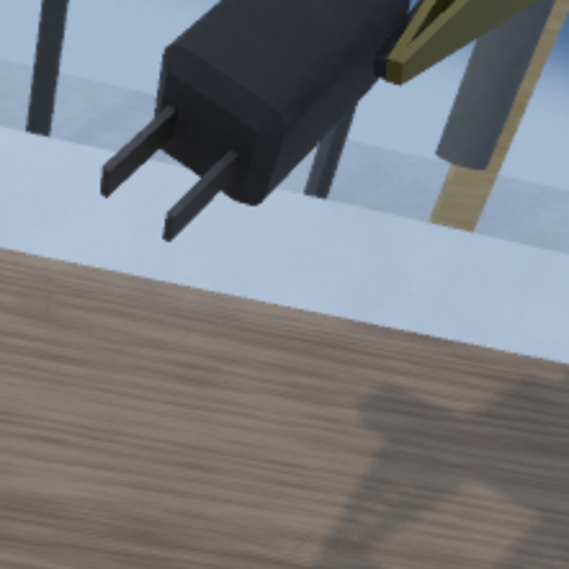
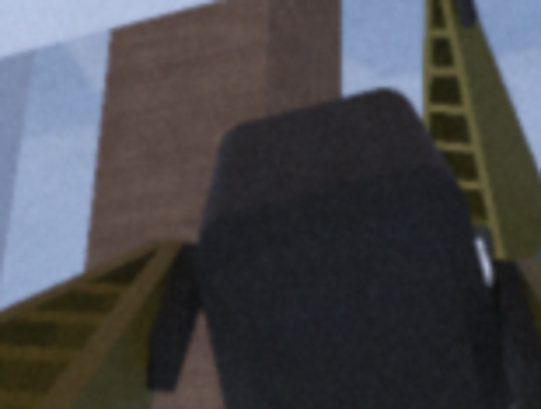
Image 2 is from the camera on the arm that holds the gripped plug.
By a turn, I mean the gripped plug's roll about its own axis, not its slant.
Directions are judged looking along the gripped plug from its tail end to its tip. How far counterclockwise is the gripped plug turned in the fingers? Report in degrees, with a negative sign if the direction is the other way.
16

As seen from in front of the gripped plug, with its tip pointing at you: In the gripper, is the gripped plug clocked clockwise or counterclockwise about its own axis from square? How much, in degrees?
clockwise, 16 degrees
